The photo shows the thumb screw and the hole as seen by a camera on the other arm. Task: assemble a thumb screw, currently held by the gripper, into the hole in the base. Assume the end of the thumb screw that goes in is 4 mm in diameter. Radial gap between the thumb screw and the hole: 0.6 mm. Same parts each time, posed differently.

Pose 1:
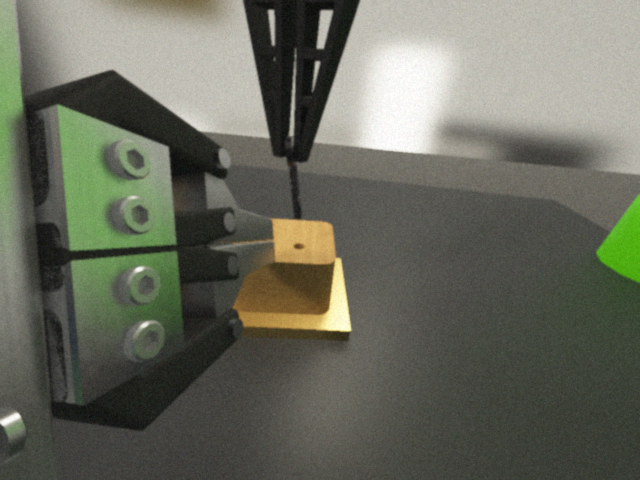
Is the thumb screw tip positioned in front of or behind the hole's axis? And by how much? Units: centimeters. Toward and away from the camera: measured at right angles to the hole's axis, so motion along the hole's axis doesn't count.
0.46 cm behind
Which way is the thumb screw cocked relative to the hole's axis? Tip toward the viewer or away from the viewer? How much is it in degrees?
1 degree toward
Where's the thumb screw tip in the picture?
(298, 218)

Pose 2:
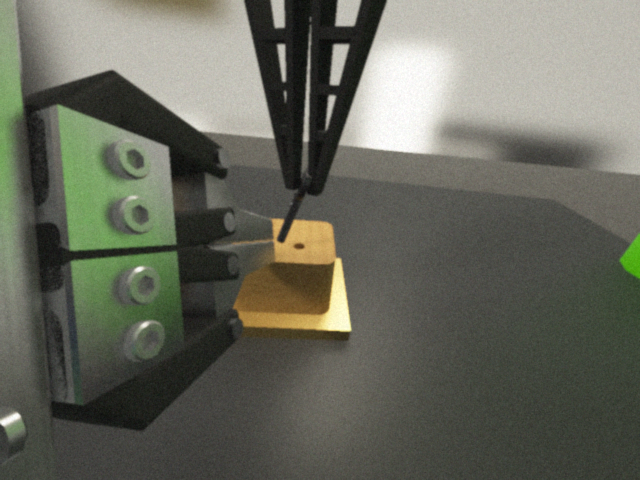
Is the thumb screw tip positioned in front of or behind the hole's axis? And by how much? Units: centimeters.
0.09 cm in front
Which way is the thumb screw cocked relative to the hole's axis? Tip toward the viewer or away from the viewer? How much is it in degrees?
7 degrees away
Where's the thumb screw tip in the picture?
(280, 240)

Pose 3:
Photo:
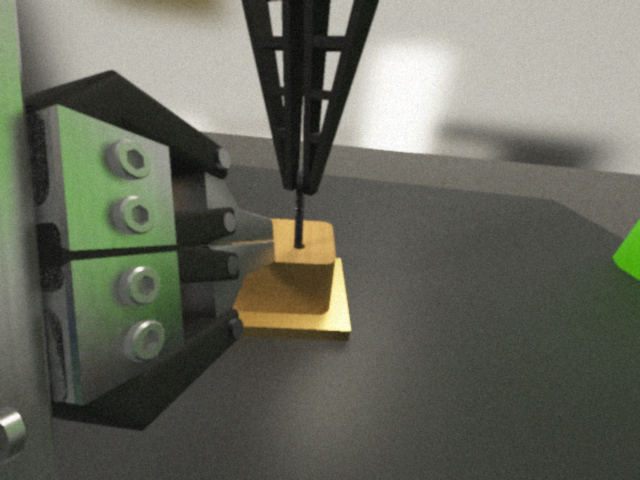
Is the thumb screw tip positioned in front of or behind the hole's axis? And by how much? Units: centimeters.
0.02 cm in front
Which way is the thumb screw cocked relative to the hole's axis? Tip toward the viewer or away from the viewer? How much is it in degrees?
0 degrees
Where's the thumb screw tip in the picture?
(298, 245)

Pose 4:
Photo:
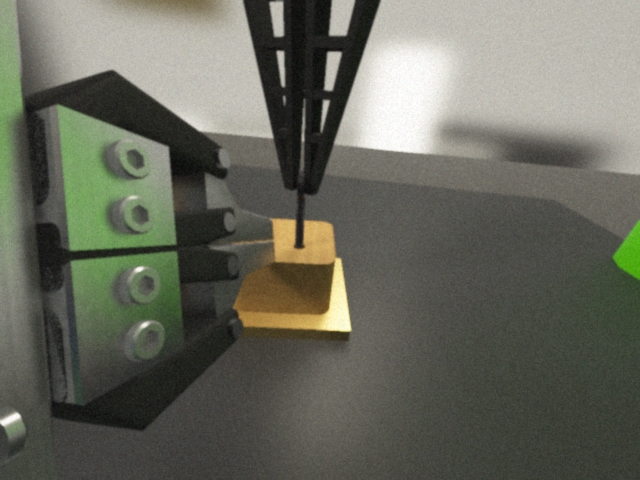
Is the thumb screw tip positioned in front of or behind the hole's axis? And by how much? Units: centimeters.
0.00 cm
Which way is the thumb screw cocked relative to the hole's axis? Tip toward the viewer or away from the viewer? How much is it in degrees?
0 degrees
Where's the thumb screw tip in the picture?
(299, 245)
